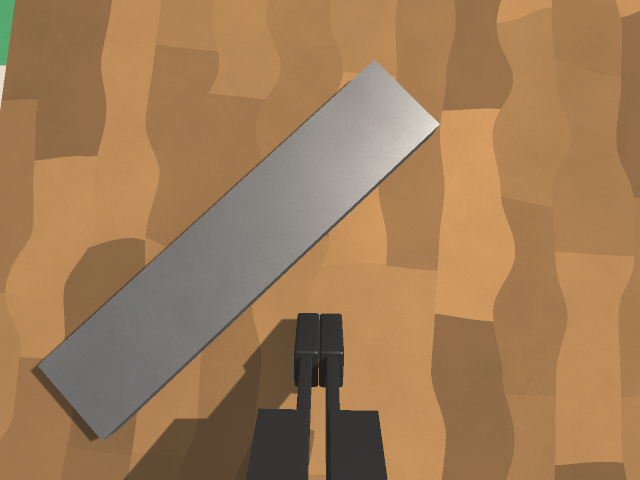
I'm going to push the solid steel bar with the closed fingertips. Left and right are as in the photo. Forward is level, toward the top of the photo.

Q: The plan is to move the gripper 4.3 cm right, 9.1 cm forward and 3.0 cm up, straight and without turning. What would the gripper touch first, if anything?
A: Nothing

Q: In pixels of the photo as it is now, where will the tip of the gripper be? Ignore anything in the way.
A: (443, 71)
